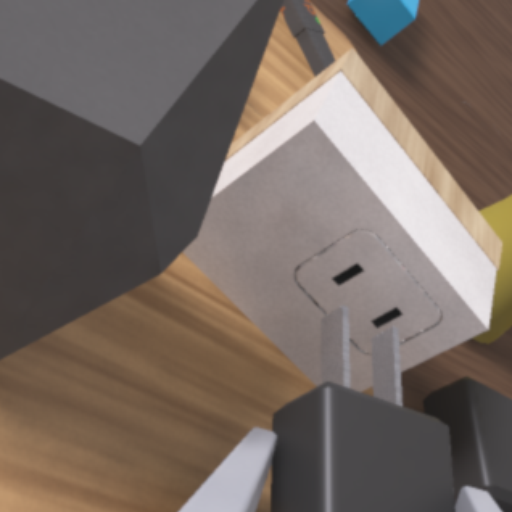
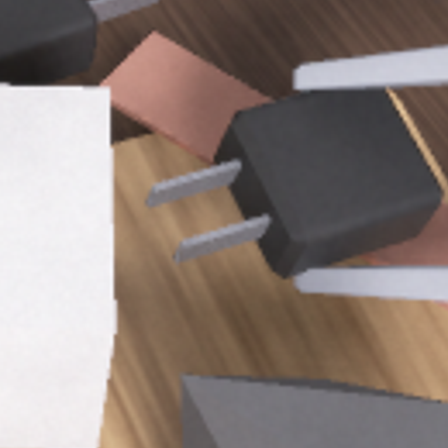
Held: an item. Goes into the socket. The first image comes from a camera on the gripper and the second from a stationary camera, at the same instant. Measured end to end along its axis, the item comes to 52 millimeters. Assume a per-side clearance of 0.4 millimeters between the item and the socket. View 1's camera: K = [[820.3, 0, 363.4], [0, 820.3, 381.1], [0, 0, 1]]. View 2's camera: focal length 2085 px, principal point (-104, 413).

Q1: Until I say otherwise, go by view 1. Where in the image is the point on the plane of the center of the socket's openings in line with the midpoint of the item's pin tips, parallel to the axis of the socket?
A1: (370, 289)
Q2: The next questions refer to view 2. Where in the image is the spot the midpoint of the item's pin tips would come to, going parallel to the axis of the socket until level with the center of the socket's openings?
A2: (105, 223)
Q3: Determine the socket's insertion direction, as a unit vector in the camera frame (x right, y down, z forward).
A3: [-1.00, -0.03, 0.02]
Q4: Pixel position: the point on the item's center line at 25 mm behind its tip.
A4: (278, 189)
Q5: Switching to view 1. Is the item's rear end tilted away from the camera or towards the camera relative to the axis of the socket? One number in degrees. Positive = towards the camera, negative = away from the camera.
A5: -19.1
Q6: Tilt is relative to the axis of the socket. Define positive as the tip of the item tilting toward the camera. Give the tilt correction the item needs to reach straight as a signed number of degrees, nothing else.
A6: -19.1
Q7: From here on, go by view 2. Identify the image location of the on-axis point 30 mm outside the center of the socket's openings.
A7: (263, 228)
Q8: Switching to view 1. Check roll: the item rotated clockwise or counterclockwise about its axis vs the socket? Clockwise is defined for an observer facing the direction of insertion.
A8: counterclockwise
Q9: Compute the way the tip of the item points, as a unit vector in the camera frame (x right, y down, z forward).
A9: [-0.03, -0.90, 0.43]
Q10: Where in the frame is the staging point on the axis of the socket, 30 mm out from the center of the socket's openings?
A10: (335, 395)
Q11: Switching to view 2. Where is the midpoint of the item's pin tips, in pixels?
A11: (163, 224)
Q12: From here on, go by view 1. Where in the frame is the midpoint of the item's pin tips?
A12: (360, 322)
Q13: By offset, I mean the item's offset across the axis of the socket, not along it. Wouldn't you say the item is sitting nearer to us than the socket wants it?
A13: Yes
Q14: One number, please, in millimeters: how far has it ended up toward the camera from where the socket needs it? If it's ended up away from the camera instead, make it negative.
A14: +1.9 mm
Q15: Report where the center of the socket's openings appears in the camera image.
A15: (367, 296)
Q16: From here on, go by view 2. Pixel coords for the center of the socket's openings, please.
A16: (104, 224)
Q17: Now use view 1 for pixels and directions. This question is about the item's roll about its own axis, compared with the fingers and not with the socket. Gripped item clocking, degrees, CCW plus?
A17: -30.8°
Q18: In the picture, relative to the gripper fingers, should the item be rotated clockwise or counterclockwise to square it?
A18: It should be rotated counterclockwise.
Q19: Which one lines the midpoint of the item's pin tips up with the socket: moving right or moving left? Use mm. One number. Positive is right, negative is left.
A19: -0.2
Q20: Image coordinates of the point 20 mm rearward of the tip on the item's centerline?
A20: (362, 417)
